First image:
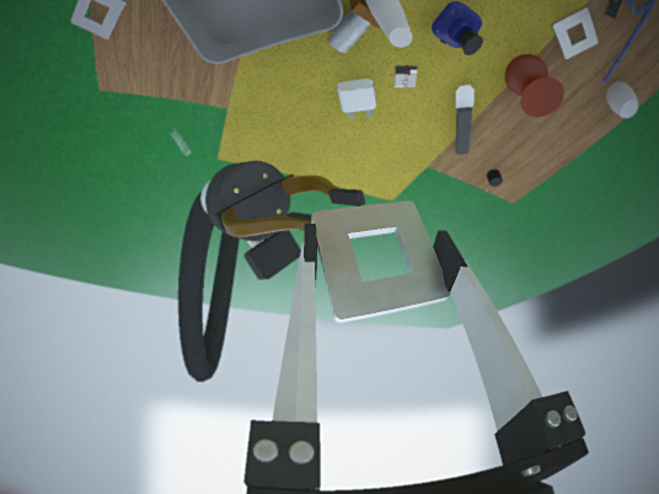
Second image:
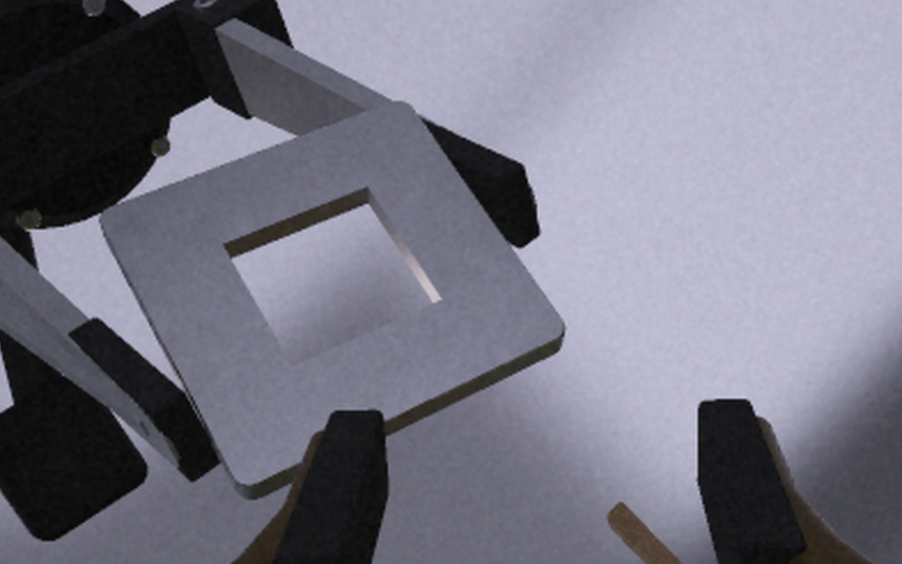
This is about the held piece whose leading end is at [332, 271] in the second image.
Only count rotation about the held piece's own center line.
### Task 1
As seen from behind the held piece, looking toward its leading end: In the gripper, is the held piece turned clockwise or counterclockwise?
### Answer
Counterclockwise
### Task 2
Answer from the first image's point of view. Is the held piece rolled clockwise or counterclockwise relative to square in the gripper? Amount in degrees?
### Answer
12 deg counterclockwise
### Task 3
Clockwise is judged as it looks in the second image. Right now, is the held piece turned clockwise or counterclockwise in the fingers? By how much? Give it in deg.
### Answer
12 deg clockwise
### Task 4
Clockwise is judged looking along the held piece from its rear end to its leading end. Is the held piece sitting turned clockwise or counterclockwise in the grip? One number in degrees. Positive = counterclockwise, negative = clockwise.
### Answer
+12
